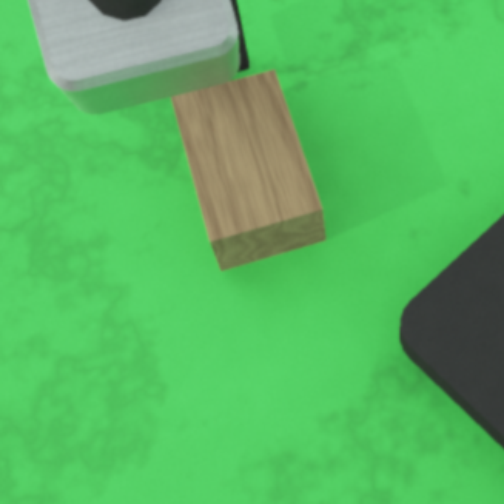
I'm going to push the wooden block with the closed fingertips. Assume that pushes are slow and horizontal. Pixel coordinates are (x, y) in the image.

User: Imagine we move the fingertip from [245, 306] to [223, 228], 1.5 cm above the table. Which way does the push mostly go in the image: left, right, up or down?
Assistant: up

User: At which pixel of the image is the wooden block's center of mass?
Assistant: [248, 168]

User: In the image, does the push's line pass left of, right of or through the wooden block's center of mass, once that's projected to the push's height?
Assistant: Left of it

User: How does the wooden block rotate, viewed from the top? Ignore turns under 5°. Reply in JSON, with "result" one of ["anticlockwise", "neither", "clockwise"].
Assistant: {"result": "clockwise"}
